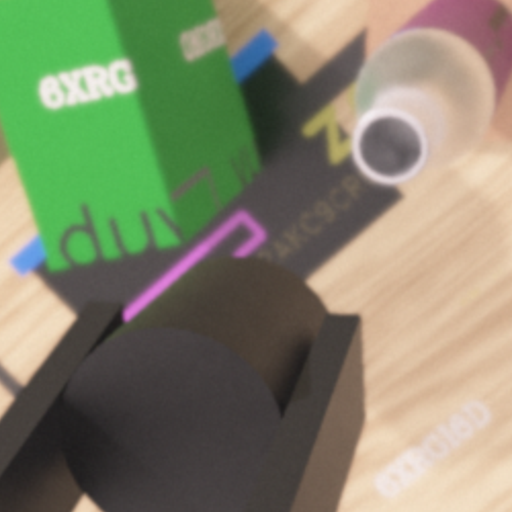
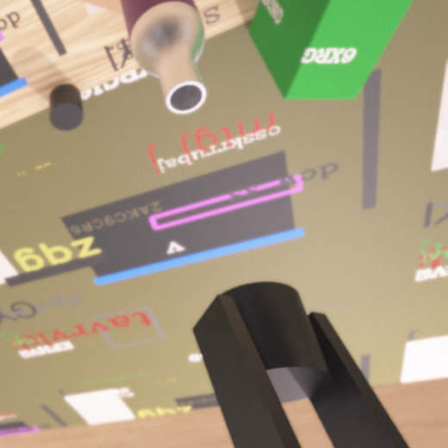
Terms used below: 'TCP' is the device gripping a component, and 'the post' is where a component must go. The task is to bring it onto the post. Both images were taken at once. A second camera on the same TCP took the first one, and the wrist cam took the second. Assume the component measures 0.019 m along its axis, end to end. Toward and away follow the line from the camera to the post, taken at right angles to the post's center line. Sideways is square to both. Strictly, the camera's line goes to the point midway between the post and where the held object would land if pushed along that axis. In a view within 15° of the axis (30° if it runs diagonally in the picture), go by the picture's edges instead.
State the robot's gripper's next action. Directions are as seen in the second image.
It's lined up and straight, so guide it straight on.
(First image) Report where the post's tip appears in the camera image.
(390, 147)
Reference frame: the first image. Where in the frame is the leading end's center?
(245, 347)
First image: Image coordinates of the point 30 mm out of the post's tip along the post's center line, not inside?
(350, 202)
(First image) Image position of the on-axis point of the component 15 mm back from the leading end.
(188, 416)
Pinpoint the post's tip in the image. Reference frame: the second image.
(186, 98)
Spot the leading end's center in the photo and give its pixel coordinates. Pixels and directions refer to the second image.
(252, 303)
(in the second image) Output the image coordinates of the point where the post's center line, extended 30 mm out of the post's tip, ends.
(206, 160)
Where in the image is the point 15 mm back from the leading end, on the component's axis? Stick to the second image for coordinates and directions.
(273, 368)
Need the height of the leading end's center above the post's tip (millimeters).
77.4 mm
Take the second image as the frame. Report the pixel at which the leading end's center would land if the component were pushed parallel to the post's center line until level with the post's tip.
(186, 97)
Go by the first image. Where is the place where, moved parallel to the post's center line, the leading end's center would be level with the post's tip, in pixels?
(390, 147)
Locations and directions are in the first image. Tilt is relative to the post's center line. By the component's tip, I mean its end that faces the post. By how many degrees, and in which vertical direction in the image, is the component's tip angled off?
2° down
